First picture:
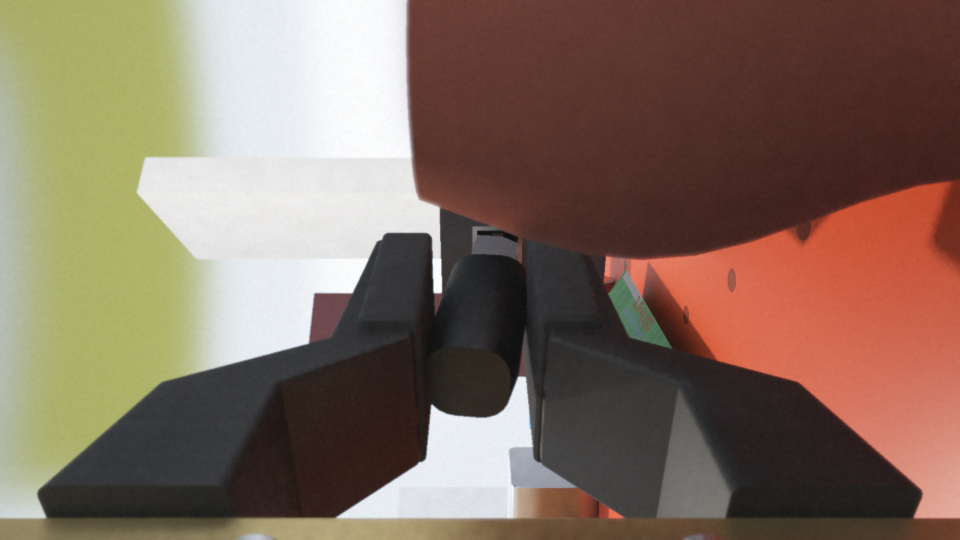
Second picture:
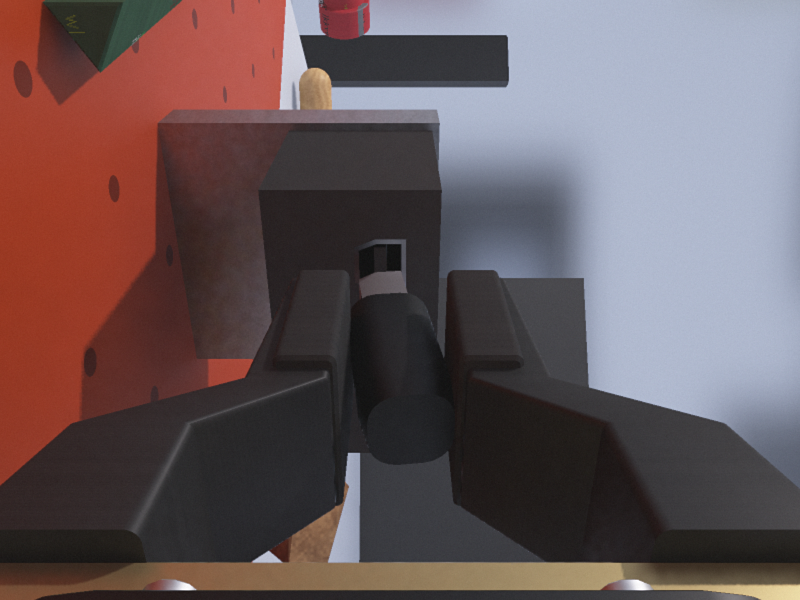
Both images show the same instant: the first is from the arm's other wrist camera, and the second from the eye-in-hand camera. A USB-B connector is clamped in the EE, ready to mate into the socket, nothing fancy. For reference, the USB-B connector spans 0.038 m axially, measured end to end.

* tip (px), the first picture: x=497, y=255
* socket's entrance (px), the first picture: x=497, y=250
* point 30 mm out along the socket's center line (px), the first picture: x=501, y=335
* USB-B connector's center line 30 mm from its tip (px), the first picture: x=475, y=347
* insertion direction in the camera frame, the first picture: [0.00, -0.45, 0.89]
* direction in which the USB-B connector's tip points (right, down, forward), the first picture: [0.13, -0.45, 0.88]
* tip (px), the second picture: x=380, y=292
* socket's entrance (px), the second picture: x=380, y=265
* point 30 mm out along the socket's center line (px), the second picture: x=375, y=355
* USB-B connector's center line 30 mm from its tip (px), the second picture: x=402, y=392
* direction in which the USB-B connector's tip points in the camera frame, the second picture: [-0.13, -0.48, 0.87]
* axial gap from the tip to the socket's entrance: 6.6 mm
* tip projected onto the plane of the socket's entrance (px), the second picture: x=380, y=275
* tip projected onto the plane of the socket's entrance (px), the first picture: x=496, y=240
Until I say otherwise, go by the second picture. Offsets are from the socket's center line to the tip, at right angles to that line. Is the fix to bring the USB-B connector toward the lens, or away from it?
Toward the lens, 2.0 mm.
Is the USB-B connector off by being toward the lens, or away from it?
Away from the lens, 2.0 mm.
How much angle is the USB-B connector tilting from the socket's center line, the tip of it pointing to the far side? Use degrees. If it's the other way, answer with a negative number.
0.7
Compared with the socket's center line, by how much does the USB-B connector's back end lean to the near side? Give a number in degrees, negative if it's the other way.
0.7
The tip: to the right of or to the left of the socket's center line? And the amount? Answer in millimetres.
right, 0.2 mm
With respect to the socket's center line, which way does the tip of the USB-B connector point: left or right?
left
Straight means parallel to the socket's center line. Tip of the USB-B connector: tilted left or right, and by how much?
Left by 7.3°
